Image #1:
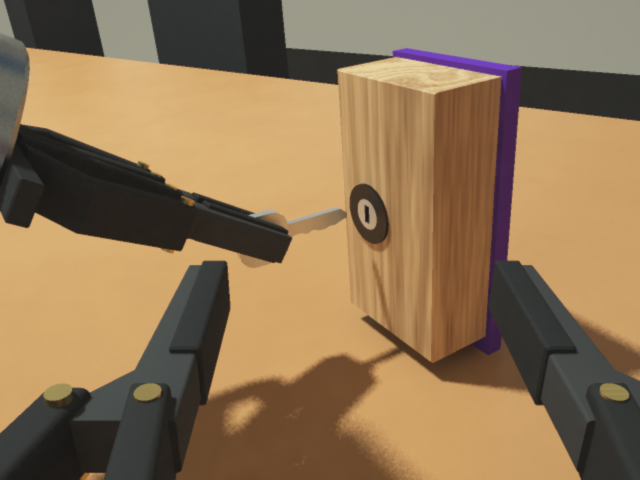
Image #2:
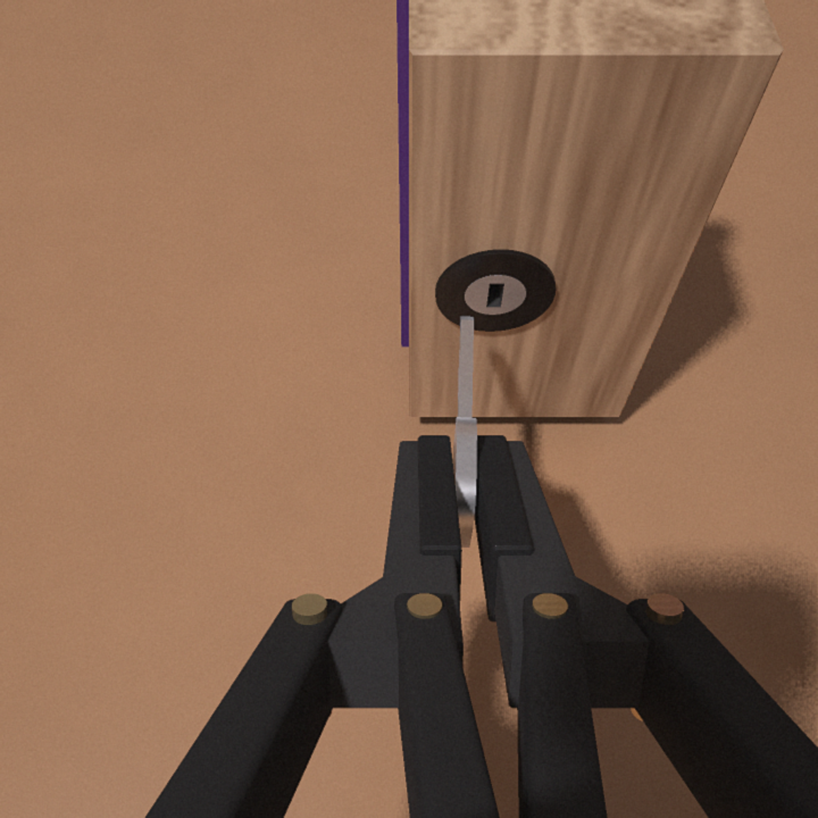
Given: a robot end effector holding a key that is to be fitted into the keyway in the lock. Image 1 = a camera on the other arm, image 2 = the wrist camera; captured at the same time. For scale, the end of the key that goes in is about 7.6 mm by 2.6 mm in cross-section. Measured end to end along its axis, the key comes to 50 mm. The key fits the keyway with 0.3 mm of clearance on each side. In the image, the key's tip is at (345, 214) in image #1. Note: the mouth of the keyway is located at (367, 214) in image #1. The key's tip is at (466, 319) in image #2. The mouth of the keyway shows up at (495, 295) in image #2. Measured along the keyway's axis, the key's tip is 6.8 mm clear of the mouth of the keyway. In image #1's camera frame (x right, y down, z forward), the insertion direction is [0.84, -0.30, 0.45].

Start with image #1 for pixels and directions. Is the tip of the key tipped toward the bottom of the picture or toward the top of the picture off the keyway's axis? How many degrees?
Down, 1.6 degrees

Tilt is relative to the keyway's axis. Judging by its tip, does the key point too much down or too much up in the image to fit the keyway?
down

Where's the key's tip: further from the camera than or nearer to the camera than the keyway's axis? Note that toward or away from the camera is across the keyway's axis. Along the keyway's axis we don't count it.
Further

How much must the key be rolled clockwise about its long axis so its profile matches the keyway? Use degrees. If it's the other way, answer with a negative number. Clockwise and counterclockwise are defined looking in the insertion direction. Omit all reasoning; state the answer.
0.0
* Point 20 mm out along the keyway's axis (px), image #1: (328, 227)
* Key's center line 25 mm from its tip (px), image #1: (293, 229)
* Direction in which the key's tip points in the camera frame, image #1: [0.87, -0.28, 0.41]
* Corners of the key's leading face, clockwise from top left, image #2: (460, 316), (473, 316), (472, 323), (460, 322)
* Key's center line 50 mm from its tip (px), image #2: (461, 534)
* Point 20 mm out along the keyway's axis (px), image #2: (500, 369)
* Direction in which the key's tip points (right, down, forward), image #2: [0.06, -0.85, 0.52]
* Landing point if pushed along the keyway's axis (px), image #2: (465, 295)
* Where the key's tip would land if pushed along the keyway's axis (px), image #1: (358, 209)

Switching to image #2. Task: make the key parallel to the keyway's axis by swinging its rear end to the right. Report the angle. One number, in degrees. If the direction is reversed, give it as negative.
3.2
